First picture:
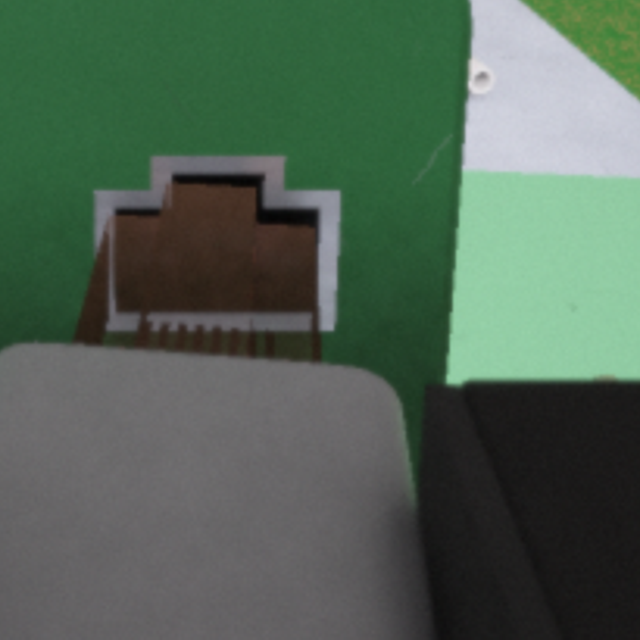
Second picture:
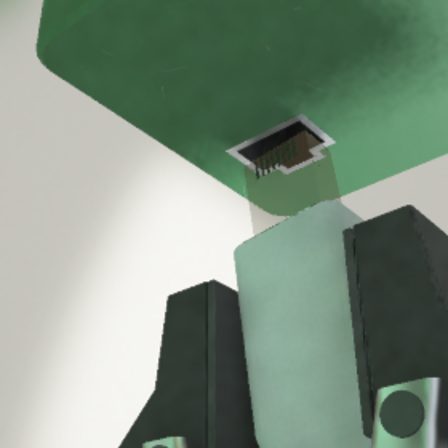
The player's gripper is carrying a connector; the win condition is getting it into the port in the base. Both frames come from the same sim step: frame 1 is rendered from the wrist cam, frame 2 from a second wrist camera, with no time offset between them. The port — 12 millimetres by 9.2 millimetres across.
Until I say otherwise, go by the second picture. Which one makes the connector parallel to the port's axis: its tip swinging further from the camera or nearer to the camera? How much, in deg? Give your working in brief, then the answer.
If it were straight, the connector would be seen about 55° from end-on
It's seen about 51° from end-on
Its back end leans 55 - 51 = 4° nearer to the camera, so its tip points further from the camera
Answer: 4° nearer

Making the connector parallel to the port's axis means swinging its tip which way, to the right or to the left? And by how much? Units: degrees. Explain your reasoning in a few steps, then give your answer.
Tip at x=286, y=157
30 mm back along its center line: x=319, y=333
If it were straight, that would be at x=297, y=341
The difference has a component of 21.9 px to the right
At about 7.63 px/mm, that's 21.9 / 7.63 = 2.9 mm
Its back end leans asin(2.9 / 30) = 6° that way, so its tip points to the left
Answer: 6° right

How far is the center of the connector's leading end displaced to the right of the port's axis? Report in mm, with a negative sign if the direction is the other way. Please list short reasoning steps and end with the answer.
Tip at x=286, y=157, port at x=280, y=146
Gap along the axis ≈ 1.9 mm
Pushed straight in, it lands at x=285, y=147
Its miss has a component of 5.0 px to the right
Scale that way ≈ 6.51 px/mm
Offset = 5.0 / 6.51 = 0.8 mm
Answer: 0.8

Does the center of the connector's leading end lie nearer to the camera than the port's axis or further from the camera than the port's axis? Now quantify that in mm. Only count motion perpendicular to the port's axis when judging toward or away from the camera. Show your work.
The second picture: tip at x=286, y=157, port at x=280, y=146
The first picture: tip at x=210, y=270, port at x=216, y=261
Let g be the gap along the axis, d the offset away from the second picture's camera, and s the offset to the right in the second picture
s ≈ 0.8 mm
In the second picture it looks 1.7 mm out along the axis: 0.81 g + 0.59 d = 1.7
In the first picture it looks 0.4 mm out along the axis: 0.53 g - 0.64 d - 0.55 s = 0.4
Solving: g = 1.9 mm, d = 0.3 mm
Answer: 0.3 mm further
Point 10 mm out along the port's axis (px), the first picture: x=229, y=372
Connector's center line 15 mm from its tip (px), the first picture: x=189, y=463
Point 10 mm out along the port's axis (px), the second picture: x=283, y=201
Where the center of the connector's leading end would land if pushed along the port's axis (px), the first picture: x=208, y=251

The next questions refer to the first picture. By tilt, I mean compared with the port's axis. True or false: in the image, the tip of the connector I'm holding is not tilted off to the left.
True

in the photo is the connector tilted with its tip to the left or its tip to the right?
right
